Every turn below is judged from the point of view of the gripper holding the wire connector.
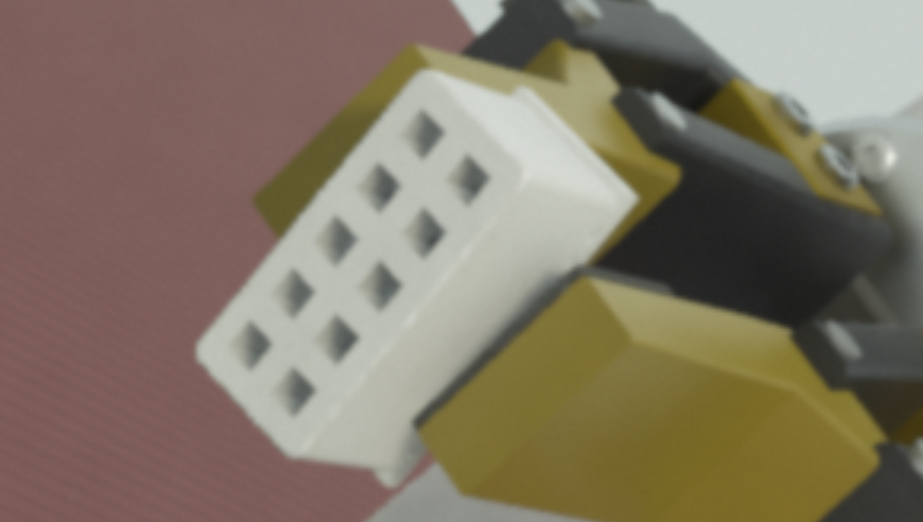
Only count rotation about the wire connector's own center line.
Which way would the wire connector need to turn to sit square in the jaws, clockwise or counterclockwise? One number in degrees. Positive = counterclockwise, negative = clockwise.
+8
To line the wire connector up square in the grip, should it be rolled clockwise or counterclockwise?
Counterclockwise
